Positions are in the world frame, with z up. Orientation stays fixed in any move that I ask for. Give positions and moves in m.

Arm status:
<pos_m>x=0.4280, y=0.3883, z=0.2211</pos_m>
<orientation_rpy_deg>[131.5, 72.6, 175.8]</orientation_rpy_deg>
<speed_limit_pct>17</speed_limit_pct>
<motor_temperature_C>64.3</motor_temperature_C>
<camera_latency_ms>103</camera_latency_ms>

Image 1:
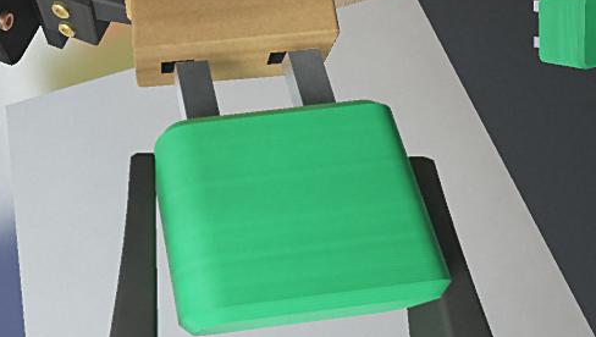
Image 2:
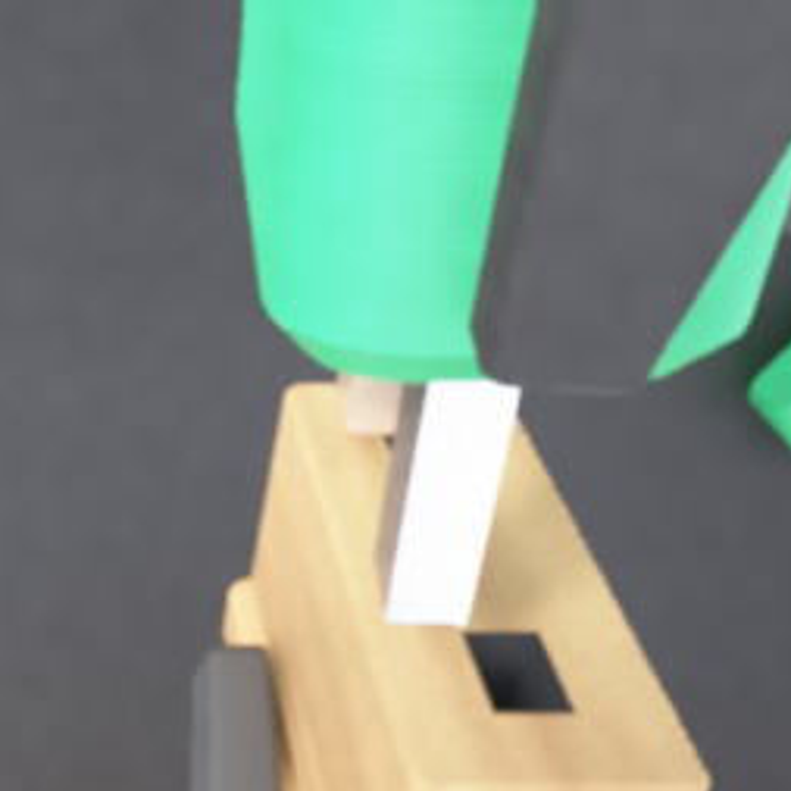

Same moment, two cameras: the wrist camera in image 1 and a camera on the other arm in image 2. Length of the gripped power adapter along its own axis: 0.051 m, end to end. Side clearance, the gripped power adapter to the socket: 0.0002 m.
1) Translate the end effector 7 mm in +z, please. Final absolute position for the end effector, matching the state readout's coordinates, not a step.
x=0.4280, y=0.3883, z=0.2281
